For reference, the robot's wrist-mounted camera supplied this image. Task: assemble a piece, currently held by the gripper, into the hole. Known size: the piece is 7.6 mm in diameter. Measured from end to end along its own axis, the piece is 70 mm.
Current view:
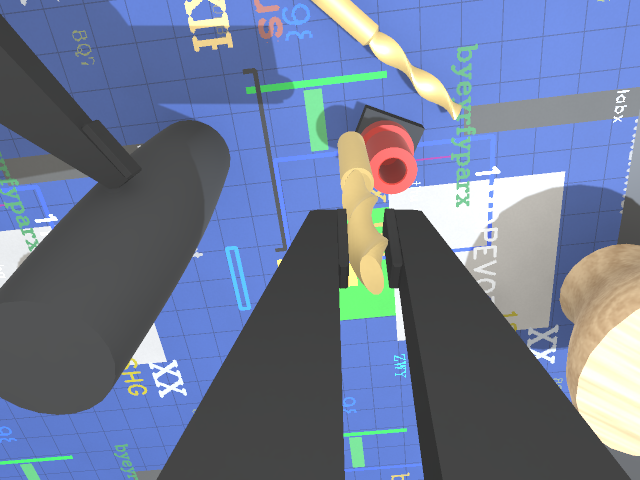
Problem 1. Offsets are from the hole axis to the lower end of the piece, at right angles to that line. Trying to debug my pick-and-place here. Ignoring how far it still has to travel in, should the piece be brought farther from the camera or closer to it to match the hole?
Farther

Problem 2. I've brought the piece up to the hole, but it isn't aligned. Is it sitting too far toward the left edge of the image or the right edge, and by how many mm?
The left edge, 9.6 mm
